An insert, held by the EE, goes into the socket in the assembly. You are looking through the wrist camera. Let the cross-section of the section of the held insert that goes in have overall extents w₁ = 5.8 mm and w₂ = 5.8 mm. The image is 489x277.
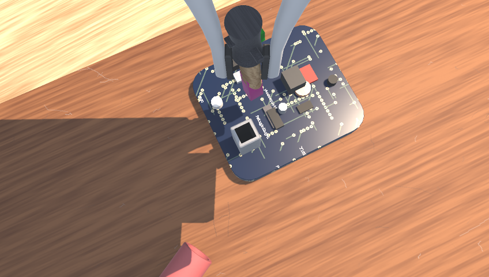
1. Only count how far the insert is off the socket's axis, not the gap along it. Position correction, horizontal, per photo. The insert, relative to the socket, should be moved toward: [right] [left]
Left
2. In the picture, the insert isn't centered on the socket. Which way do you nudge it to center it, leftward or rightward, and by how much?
Leftward, 4.4 mm
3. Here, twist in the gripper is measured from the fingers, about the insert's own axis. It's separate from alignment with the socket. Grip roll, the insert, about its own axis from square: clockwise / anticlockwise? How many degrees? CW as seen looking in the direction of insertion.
31 degrees anticlockwise
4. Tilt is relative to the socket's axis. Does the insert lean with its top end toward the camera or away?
away
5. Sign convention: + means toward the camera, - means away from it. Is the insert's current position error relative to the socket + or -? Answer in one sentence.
The error is -.
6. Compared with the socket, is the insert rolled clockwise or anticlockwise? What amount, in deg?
5 degrees anticlockwise
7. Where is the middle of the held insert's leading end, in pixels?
(253, 92)
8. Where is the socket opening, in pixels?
(245, 132)
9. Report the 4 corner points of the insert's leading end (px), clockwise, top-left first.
(243, 90), (255, 83), (263, 94), (250, 101)
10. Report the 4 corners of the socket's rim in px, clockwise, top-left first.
(234, 129), (249, 121), (256, 136), (241, 143)
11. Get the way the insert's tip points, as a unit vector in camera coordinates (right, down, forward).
[0.07, 0.26, 0.96]
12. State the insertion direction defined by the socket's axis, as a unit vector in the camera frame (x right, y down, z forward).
[0.03, 0.23, 0.97]
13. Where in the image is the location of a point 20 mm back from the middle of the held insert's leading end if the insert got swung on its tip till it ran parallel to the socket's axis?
(252, 71)
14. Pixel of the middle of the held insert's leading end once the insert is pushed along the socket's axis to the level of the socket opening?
(253, 92)
